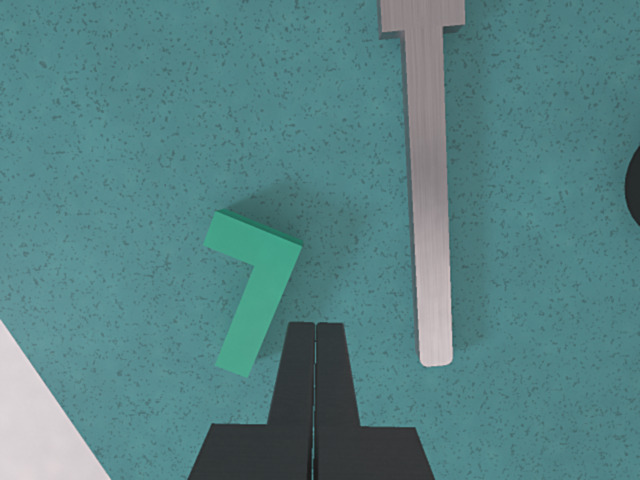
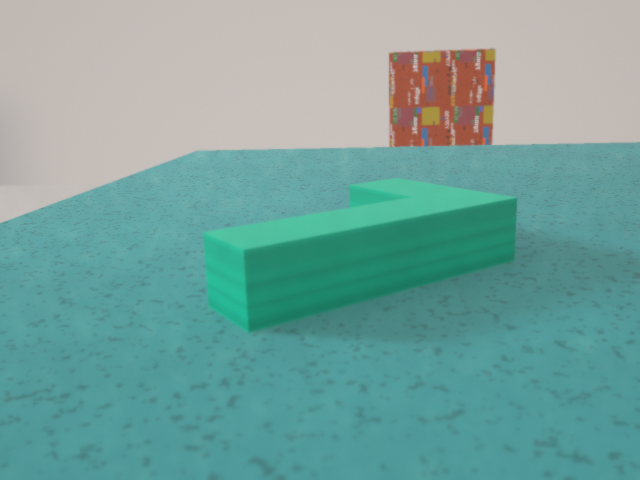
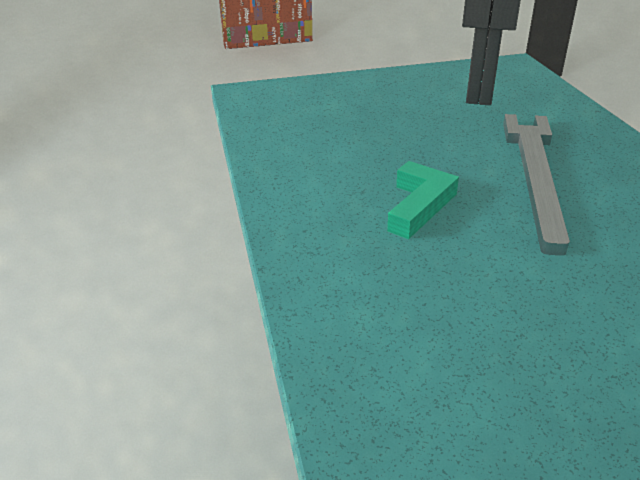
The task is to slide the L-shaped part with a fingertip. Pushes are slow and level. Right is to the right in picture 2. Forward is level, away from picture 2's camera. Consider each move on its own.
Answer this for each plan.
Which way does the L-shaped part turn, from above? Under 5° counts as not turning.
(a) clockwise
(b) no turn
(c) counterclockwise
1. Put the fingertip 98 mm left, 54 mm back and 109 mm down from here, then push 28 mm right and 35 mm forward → b
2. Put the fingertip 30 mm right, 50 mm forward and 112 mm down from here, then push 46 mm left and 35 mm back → a
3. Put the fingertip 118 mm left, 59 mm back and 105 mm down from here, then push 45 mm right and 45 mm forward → b
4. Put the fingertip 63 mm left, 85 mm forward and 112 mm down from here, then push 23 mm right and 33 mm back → a
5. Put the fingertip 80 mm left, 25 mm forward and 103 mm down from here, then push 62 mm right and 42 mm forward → a
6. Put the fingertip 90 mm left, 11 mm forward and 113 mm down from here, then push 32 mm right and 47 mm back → c
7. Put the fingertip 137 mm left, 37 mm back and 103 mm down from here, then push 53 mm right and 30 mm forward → b
